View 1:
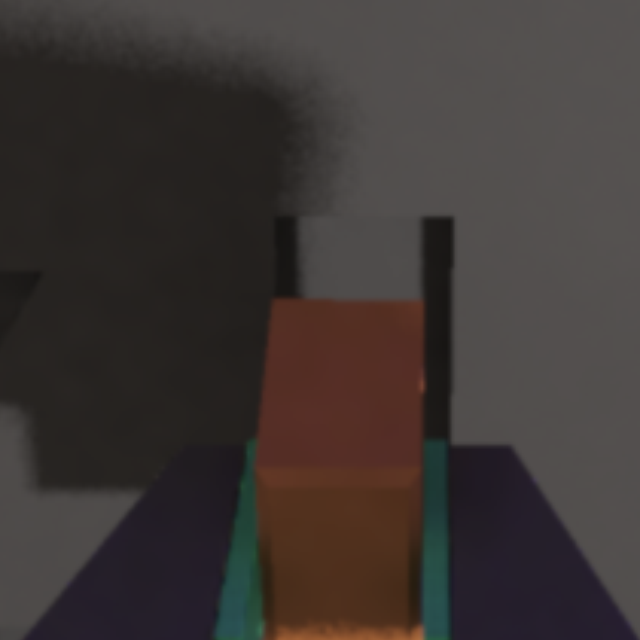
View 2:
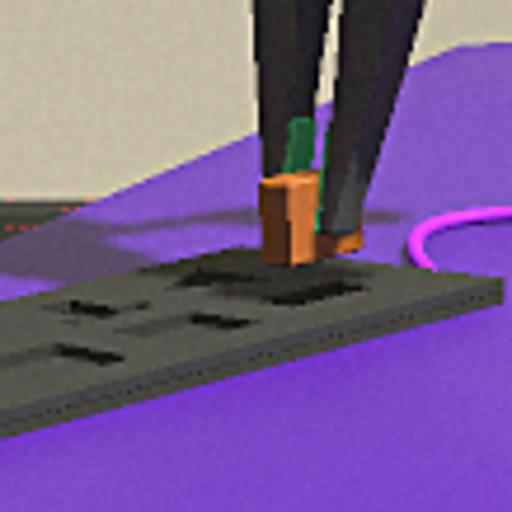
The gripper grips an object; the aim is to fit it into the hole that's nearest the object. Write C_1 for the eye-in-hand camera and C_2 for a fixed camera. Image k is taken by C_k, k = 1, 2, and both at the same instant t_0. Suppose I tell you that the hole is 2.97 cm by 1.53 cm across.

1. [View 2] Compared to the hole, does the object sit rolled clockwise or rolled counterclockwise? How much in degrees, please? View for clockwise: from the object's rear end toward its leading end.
0°
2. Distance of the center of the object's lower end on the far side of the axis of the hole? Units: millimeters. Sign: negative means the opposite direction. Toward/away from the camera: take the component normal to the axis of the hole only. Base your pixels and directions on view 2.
1.1
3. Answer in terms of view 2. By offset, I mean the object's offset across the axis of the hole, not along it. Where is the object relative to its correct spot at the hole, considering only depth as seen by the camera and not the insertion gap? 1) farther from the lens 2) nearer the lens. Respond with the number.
1
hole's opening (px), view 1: (364, 359)
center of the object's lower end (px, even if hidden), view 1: (351, 422)
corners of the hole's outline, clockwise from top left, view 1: (270, 215), (453, 216), (450, 490), (282, 489)
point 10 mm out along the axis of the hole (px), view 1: (361, 431)
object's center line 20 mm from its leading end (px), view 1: (342, 588)
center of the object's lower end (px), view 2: (312, 257)
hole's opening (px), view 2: (314, 294)
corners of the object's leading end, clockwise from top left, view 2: (267, 264), (332, 248), (358, 251), (292, 267)
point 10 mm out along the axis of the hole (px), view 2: (312, 257)
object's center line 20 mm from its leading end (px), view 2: (309, 183)
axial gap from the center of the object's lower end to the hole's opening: 9.7 mm
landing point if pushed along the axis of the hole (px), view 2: (314, 293)
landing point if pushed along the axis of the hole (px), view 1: (354, 352)
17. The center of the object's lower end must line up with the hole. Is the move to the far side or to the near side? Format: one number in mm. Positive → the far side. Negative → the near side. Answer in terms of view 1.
0.7
